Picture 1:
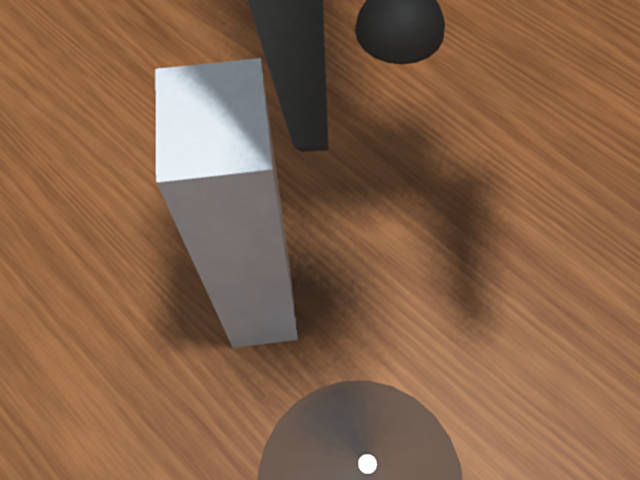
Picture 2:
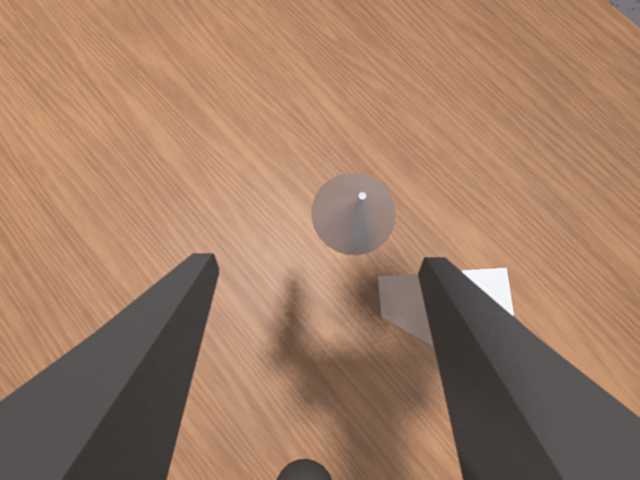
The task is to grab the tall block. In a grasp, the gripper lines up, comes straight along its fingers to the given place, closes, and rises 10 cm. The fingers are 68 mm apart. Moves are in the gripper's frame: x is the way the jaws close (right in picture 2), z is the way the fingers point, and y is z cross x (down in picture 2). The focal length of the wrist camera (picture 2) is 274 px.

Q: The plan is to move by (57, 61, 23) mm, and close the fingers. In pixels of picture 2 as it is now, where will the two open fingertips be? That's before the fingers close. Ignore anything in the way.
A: (359, 311) and (484, 313)

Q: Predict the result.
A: It's held firmly, and lifts cleanly.

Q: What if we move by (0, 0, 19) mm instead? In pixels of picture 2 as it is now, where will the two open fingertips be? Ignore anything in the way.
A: (231, 226) and (407, 229)

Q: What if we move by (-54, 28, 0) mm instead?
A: (98, 308) and (267, 311)

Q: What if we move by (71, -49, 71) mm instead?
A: (412, 56) and (578, 59)

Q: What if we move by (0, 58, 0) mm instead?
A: (245, 346) and (389, 348)
